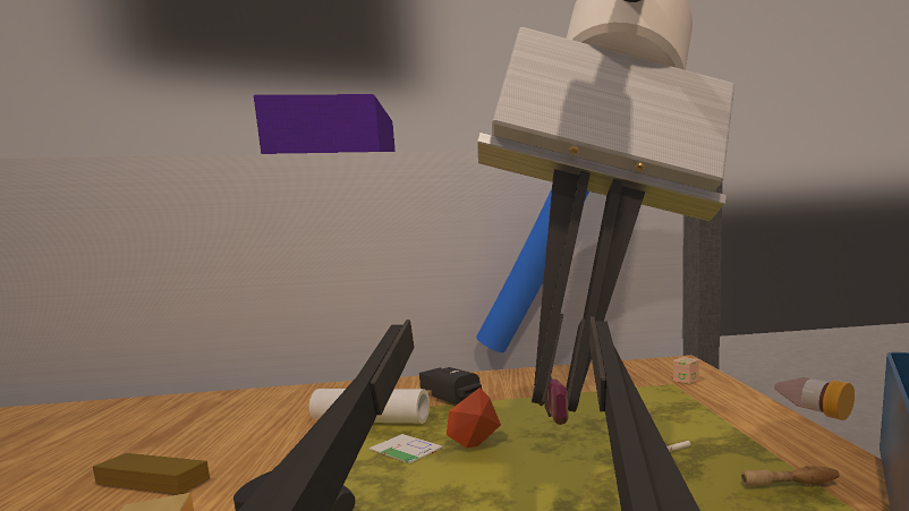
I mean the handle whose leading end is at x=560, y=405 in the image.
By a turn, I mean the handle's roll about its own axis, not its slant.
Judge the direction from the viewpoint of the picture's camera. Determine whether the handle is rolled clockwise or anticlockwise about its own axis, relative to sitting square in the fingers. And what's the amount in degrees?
Anticlockwise, 16 degrees
